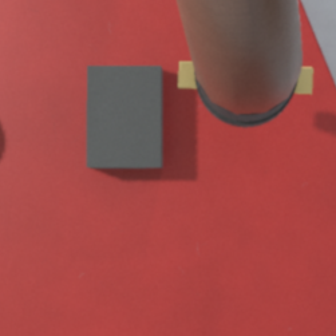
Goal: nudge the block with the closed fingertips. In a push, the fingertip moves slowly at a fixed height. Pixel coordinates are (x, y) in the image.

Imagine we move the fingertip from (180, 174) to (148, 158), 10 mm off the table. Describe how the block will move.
It slides, and turns clockwise by about 15° (seen from above).

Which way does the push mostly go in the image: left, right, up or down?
left
